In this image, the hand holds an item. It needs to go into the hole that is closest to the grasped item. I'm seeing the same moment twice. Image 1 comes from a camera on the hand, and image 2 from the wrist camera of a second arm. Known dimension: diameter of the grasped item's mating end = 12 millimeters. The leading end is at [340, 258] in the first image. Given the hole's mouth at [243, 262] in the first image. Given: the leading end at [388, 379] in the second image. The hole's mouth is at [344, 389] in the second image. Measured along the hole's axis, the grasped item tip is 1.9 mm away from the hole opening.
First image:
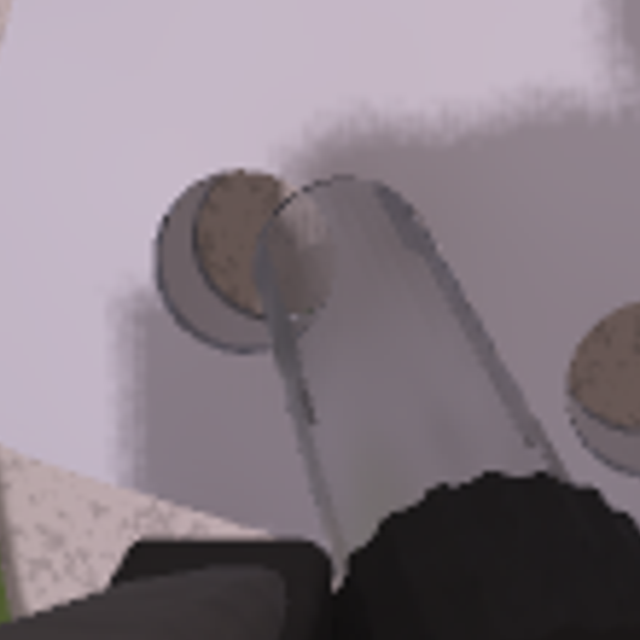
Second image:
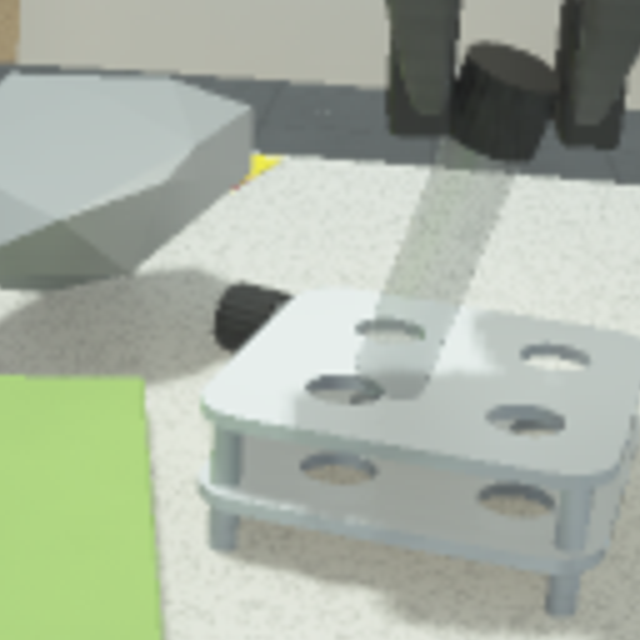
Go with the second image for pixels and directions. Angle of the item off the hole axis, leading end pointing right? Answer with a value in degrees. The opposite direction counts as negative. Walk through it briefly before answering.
Leading end at [388, 379]
50 mm back along its center line: [497, 113]
If it were straight, that would be at [412, 74]
The difference has a component of 85.1 px right
At about 6.67 px/mm, that's 85.1 / 6.67 = 12.8 mm
Its back end leans asin(12.8 / 50) = 15° that way, so its leading end points left
Final answer: -15
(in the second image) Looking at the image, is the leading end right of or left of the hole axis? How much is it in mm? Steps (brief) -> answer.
Leading end at [388, 379], hole at [344, 389]
Gap along the axis ≈ 1.9 mm
Pushed straight in, it lands at [387, 390]
Its miss has a component of 42.7 px right
Scale that way ≈ 6.18 px/mm
Offset = 42.7 / 6.18 = 6.9 mm
Final answer: right, 6.9 mm
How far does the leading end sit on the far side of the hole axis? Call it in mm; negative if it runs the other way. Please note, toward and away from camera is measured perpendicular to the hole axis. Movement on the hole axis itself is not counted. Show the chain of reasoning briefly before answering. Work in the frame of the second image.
Leading end at [388, 379], hole at [344, 389]
Gap along the axis ≈ 1.9 mm
Pushed straight in, it lands at [387, 390]
Its miss has a component of 2.3 px farther from the camera
Scale that way ≈ 2.35 px/mm
Offset = 2.3 / 2.35 = 1.0 mm
Final answer: 1.0
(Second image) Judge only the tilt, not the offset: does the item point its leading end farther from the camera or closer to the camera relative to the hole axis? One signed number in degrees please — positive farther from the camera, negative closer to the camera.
12
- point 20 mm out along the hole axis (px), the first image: [186, 306]
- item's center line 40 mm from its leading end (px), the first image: [465, 554]
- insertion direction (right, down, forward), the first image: [0.00, -0.18, 0.98]
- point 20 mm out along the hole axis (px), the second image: [353, 271]
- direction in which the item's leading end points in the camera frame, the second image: [-0.28, 0.80, 0.53]
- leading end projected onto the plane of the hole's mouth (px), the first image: [343, 254]
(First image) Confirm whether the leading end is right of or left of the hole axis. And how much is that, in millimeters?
right, 7.0 mm
